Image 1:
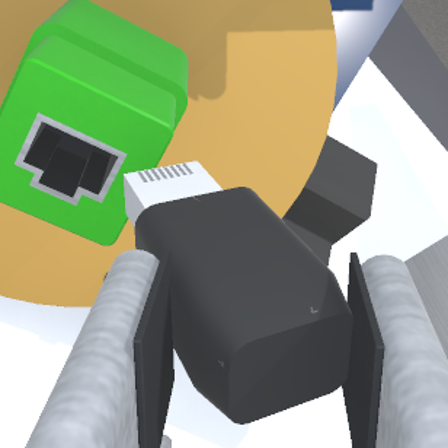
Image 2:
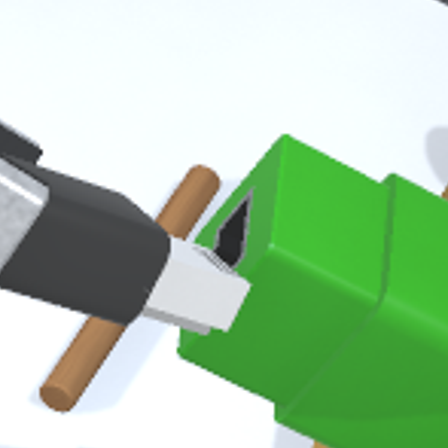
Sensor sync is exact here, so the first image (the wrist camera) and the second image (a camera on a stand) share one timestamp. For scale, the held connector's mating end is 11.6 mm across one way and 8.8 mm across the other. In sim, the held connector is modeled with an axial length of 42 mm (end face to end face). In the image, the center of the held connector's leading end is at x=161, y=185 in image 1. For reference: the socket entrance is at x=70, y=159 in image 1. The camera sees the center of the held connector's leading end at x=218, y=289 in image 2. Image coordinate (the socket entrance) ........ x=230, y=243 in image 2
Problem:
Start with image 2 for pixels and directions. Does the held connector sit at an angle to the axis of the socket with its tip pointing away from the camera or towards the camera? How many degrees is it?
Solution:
20.1 degrees away
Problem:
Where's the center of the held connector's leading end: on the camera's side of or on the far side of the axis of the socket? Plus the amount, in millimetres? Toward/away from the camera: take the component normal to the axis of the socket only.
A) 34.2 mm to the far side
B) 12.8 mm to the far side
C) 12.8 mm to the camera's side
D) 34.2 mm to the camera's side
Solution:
C
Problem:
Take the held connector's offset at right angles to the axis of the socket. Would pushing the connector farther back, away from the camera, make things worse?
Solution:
No
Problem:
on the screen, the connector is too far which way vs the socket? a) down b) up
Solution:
a
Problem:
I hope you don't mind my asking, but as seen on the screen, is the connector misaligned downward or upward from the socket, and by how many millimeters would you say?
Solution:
Downward, 6.0 mm
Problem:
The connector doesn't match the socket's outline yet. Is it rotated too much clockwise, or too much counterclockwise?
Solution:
It's rotated too much counterclockwise.
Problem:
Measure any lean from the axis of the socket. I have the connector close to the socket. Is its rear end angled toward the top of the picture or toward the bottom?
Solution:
Bottom
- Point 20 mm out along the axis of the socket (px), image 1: x=42, y=221
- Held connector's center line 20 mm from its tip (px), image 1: x=211, y=255
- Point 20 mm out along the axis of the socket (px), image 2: x=95, y=175
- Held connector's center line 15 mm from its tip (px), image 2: x=124, y=259
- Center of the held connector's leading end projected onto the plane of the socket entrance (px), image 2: x=234, y=297
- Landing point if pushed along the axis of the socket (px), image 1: x=161, y=179
